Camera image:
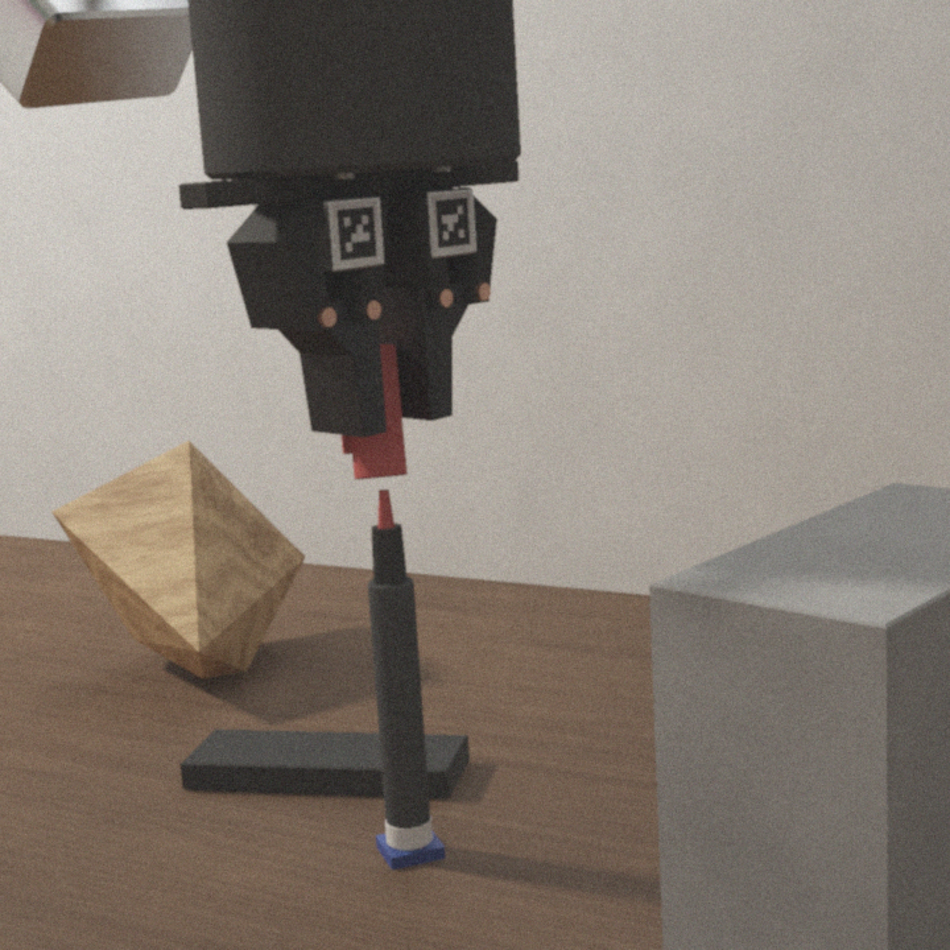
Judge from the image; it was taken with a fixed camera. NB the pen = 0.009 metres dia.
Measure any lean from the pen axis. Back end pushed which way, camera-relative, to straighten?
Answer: Toward the camera.
